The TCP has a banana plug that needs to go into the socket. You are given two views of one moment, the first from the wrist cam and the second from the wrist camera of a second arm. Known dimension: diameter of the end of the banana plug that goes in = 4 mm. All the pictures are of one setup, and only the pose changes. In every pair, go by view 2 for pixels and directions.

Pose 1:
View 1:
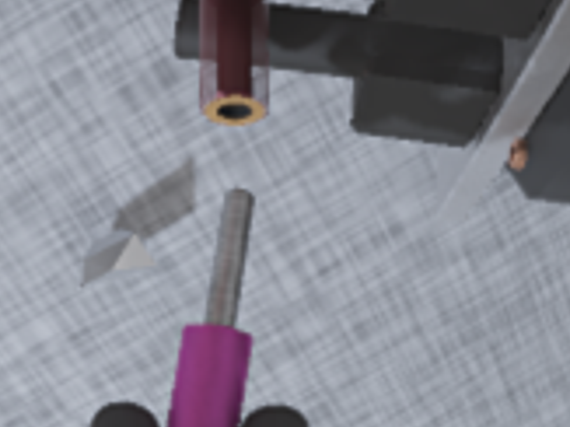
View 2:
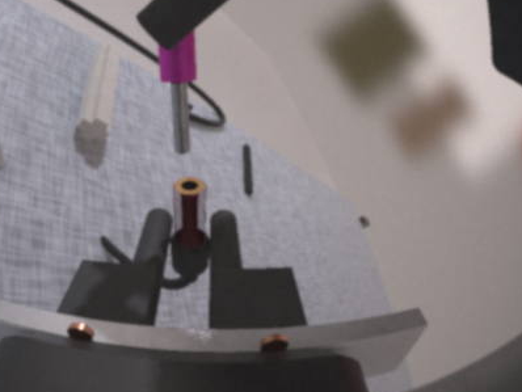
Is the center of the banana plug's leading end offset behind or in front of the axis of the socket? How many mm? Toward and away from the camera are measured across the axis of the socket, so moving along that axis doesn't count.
0.6 mm in front

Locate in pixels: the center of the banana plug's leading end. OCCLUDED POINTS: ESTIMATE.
[182, 152]

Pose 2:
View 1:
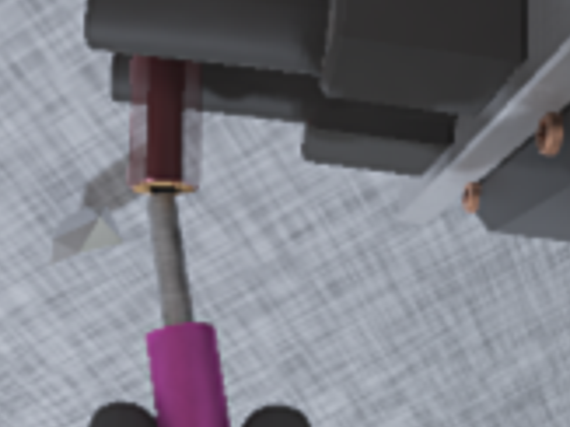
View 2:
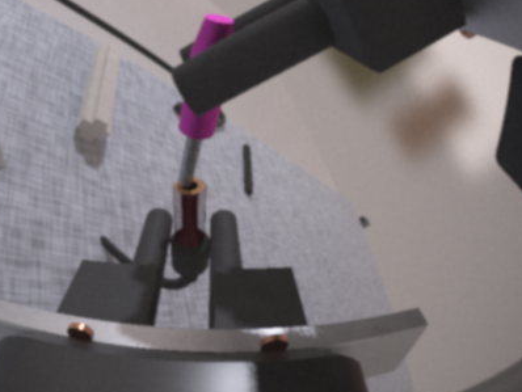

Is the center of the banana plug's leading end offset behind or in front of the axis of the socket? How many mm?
0.7 mm behind

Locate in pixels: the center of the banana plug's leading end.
[184, 182]

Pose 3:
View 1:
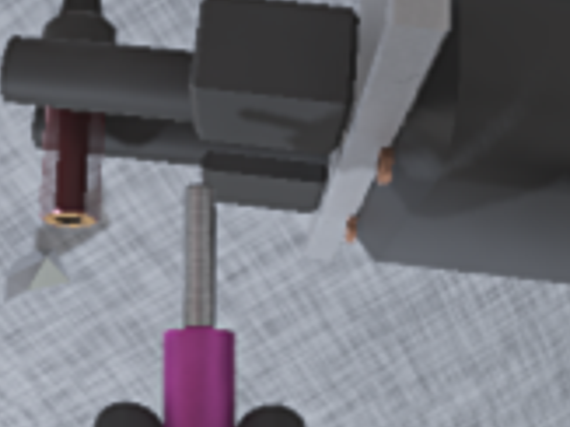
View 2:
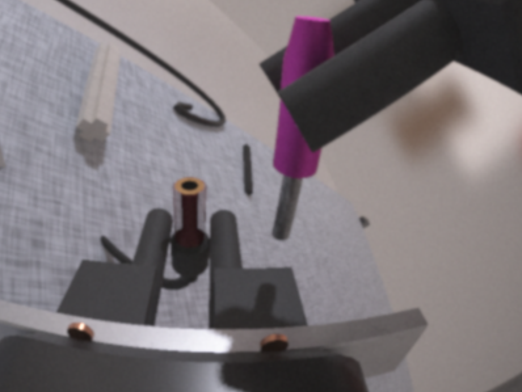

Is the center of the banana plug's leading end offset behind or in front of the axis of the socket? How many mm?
17.9 mm in front

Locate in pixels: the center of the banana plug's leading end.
[280, 236]

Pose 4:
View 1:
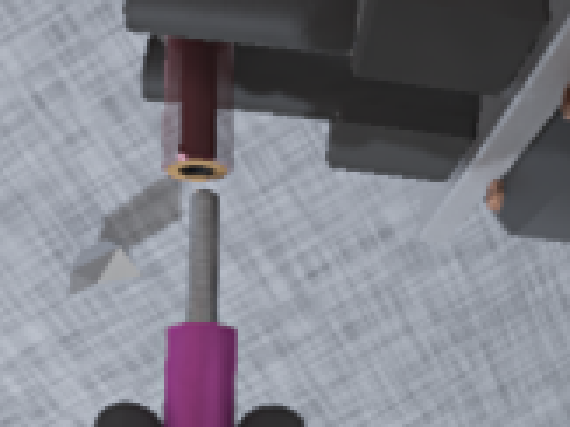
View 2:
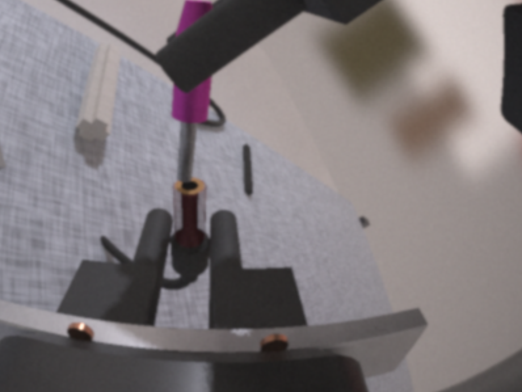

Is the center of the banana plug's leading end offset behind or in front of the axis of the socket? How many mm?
1.0 mm in front

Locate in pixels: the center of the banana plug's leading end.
[184, 179]
